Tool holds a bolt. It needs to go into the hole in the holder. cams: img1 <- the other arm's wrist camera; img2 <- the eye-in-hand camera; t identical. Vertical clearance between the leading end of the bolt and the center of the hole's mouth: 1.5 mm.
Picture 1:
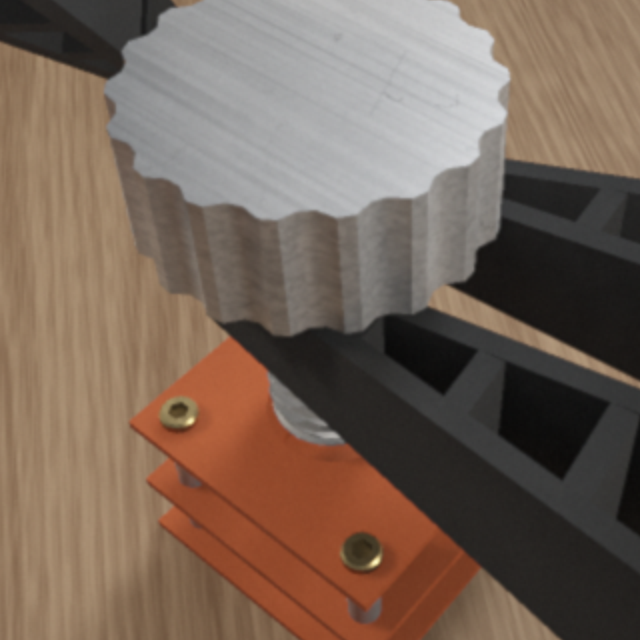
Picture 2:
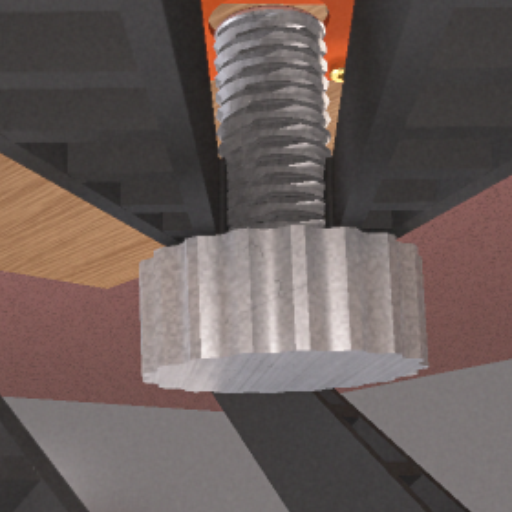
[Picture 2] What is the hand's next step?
It's lined up and straight, so guide it straight in.
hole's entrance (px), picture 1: x=336, y=403
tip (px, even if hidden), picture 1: x=334, y=396
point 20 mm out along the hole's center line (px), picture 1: x=330, y=322
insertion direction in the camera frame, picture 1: [-0.03, 0.68, 0.73]
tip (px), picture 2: x=269, y=30
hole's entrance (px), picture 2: x=268, y=22
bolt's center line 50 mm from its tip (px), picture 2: x=281, y=309
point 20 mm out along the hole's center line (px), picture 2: x=276, y=129
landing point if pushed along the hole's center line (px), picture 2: x=268, y=22
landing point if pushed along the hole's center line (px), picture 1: x=335, y=402
